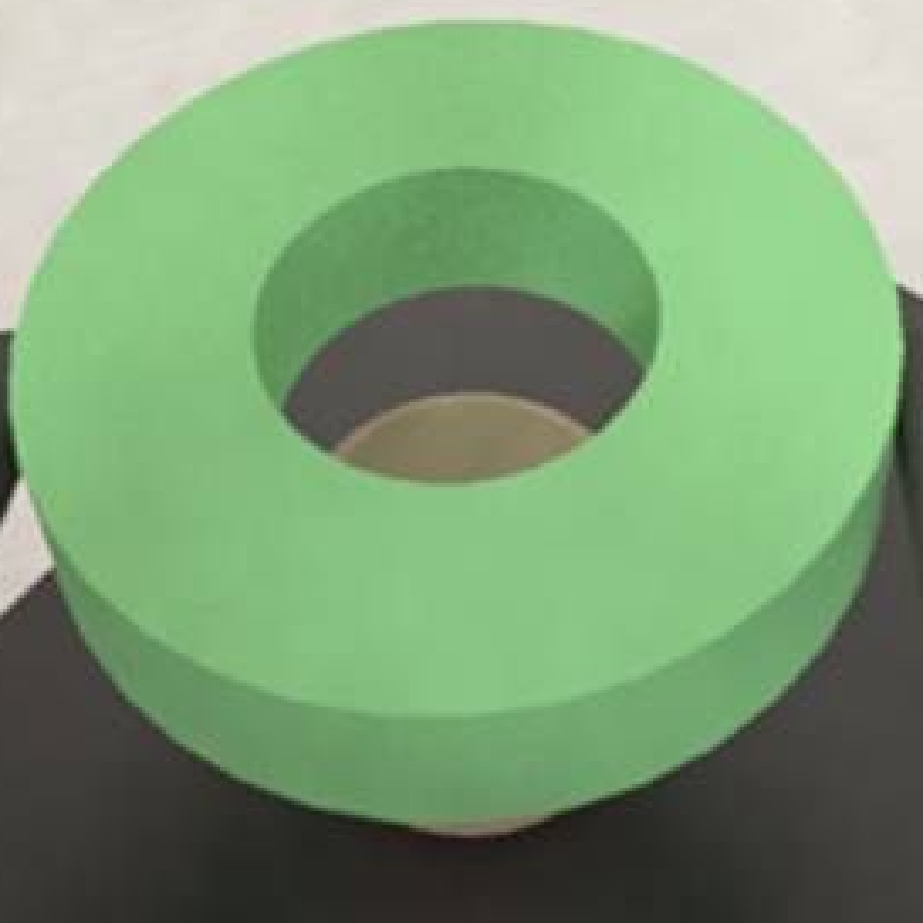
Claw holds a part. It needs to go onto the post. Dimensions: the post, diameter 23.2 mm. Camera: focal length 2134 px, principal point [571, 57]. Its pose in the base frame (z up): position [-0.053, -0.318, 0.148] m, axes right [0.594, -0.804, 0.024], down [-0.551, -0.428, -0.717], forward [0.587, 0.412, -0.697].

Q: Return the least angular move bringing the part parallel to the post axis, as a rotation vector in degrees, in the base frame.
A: [3, 1, 0]

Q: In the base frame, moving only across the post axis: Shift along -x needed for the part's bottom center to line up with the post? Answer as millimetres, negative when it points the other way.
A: 0.0

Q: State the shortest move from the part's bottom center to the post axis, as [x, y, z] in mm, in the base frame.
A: [0.0, 0.0, 0.0]
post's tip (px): [469, 520]
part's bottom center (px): [467, 432]
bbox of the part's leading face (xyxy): [49, 137, 882, 824]
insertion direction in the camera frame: [-0.02, 0.72, 0.70]
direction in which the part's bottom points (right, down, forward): [0.02, 0.73, 0.68]
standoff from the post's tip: 9.6 mm
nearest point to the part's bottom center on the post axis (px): [468, 432]
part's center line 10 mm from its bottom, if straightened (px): [466, 329]
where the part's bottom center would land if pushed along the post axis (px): [469, 520]
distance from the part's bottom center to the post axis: 0.0 mm
